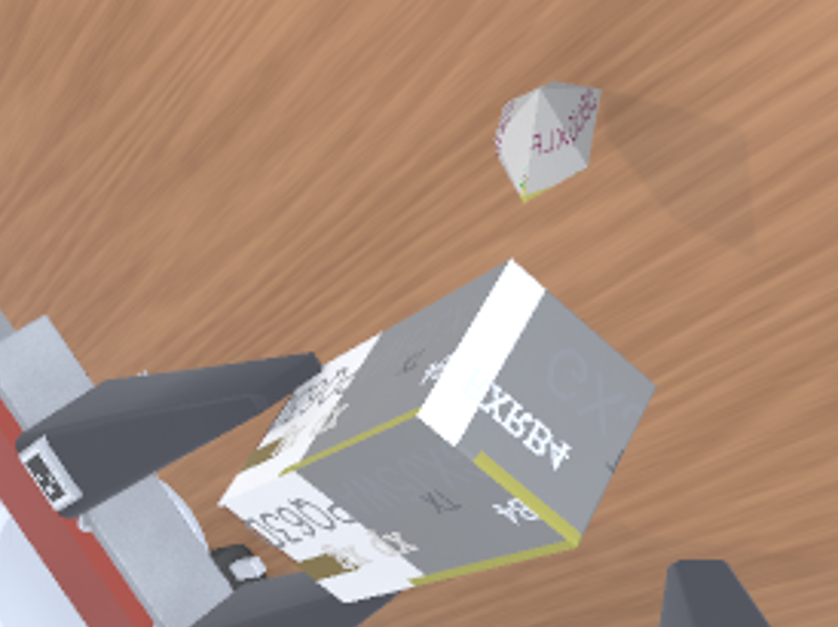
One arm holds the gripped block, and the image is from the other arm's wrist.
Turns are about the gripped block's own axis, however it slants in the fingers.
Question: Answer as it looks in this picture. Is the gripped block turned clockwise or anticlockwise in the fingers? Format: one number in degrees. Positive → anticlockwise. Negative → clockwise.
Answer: 19

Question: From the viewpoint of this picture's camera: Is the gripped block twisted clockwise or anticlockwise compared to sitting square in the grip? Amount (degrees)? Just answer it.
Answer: Anticlockwise, 19 degrees

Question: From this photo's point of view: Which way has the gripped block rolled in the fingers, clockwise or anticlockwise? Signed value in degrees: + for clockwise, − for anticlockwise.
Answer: -19
